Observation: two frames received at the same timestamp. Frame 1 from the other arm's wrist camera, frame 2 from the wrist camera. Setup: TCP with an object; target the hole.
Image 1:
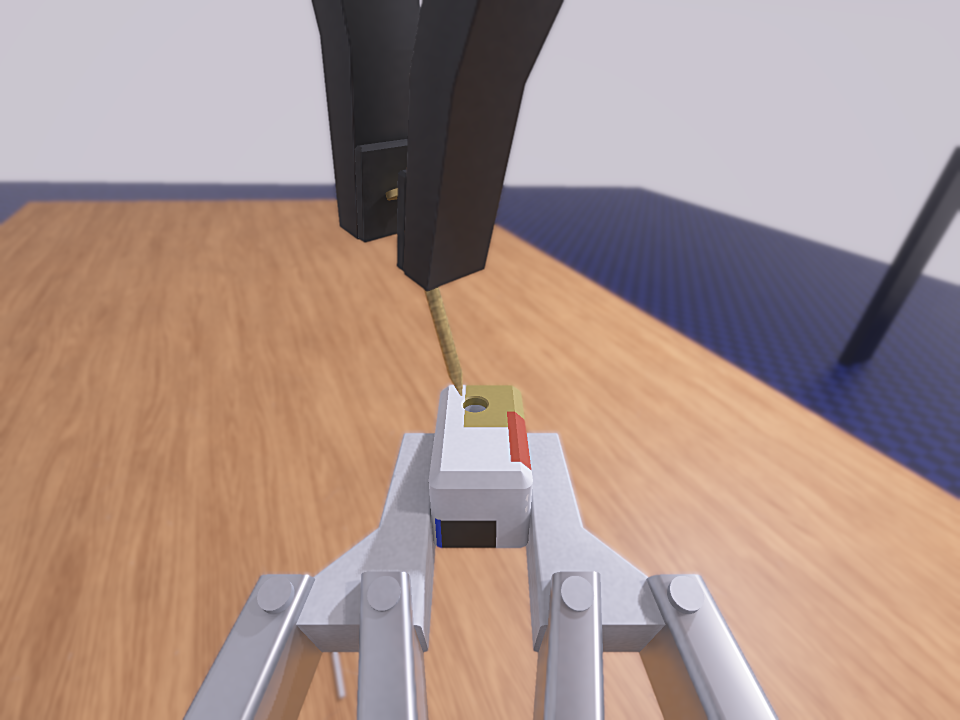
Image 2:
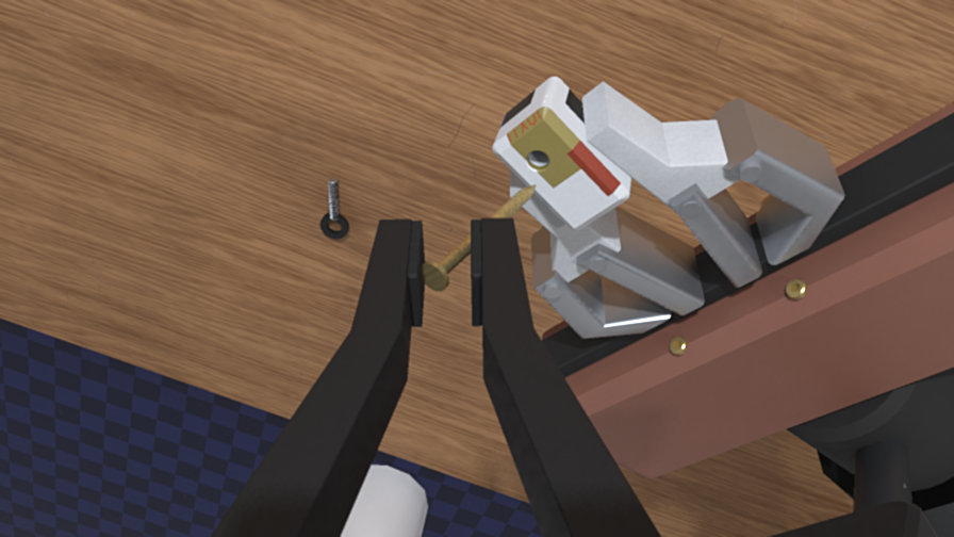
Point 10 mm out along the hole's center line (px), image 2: (530, 186)
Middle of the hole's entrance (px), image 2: (537, 161)
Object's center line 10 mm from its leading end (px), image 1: (446, 343)
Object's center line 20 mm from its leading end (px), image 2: (483, 232)
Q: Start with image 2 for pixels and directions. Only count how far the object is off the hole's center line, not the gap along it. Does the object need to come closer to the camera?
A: Yes.
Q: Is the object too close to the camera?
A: No.
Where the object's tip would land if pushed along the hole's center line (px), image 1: (461, 412)
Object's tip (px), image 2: (535, 185)
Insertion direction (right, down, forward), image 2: [0.21, -0.62, 0.75]
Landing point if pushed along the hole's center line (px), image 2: (538, 175)
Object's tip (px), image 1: (461, 395)
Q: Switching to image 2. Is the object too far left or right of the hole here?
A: right
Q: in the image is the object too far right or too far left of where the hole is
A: too far right
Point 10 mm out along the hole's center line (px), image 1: (474, 358)
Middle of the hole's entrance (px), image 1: (475, 403)
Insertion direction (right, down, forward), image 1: [0.00, 0.86, 0.50]
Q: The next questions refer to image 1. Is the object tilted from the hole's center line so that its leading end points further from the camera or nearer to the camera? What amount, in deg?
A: 16° nearer
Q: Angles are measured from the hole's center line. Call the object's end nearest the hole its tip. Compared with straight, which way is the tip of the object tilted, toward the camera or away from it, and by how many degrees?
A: Toward the camera, 16°
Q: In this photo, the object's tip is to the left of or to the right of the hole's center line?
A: Left
